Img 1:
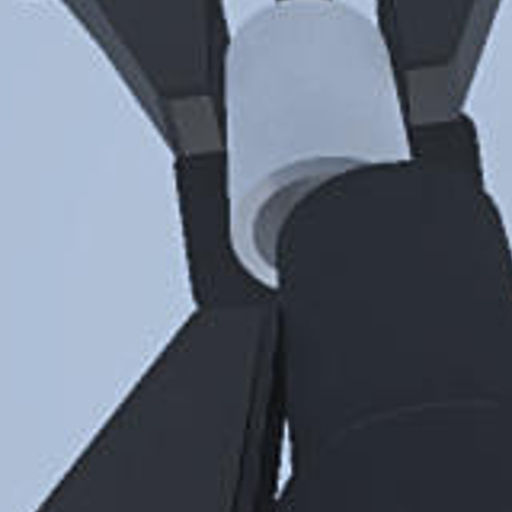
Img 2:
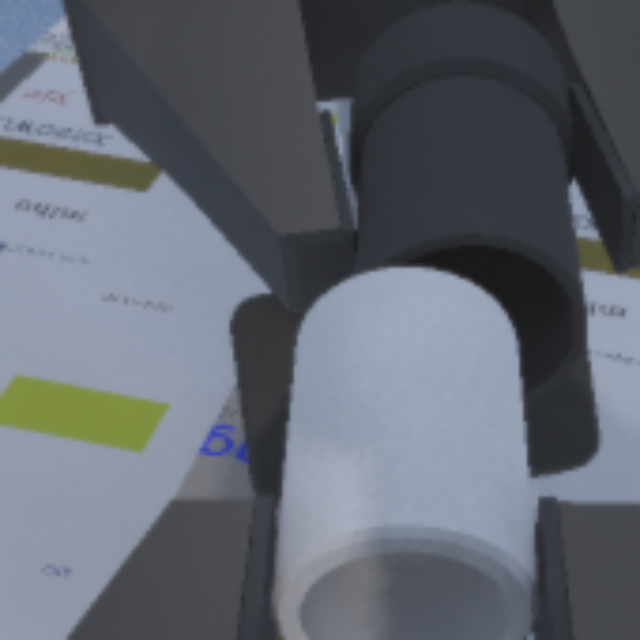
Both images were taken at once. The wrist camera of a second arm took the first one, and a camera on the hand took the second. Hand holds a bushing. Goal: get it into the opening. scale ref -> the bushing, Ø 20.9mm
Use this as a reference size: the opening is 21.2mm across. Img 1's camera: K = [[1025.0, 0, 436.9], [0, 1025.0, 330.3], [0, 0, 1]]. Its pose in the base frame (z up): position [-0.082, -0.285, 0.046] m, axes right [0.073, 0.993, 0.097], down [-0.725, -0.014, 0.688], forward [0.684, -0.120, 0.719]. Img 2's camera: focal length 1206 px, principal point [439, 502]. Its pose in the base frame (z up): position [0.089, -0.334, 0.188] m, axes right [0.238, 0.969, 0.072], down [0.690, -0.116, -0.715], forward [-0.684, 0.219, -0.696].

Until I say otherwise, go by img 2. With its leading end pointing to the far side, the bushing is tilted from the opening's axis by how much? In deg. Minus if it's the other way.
0
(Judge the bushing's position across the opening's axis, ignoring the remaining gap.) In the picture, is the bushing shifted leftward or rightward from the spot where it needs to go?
It's shifted leftward.
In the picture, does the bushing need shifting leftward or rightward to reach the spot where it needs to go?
It needs shifting rightward.
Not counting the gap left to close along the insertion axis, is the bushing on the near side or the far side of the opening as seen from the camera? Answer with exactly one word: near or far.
near
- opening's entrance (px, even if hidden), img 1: [391, 250]
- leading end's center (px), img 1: [328, 231]
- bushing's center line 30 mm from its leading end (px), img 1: [308, 69]
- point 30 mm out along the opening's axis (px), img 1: [360, 77]
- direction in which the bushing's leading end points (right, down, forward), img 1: [0.15, 0.75, -0.64]
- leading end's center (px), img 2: [407, 356]
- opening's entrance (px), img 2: [469, 331]
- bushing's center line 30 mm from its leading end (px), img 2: [405, 613]
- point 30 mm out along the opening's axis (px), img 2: [480, 565]
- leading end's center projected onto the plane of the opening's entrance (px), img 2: [407, 308]
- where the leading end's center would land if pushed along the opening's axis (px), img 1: [334, 278]
